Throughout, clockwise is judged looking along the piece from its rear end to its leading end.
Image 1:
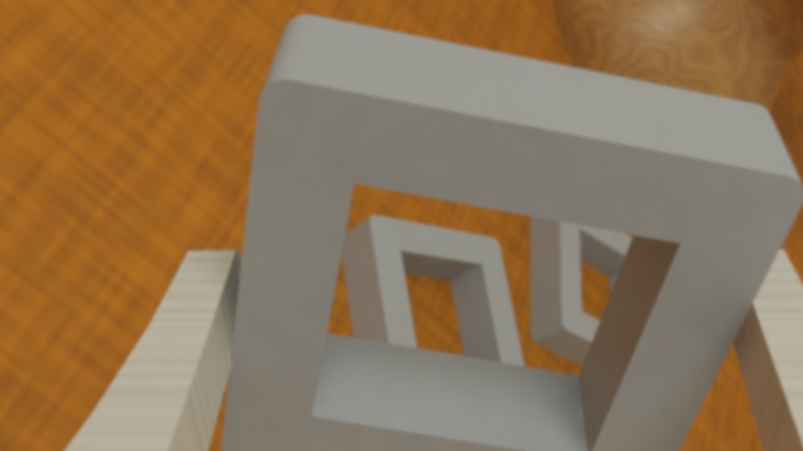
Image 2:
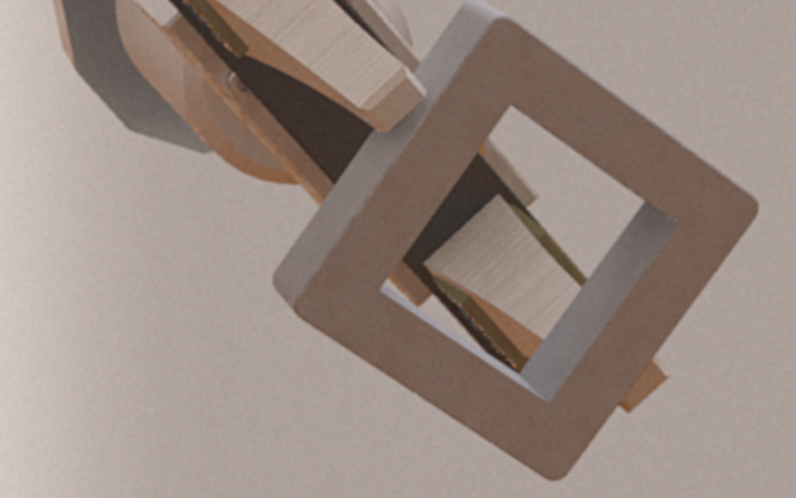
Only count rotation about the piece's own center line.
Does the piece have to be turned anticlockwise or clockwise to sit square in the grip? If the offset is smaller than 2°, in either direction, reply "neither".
Anticlockwise
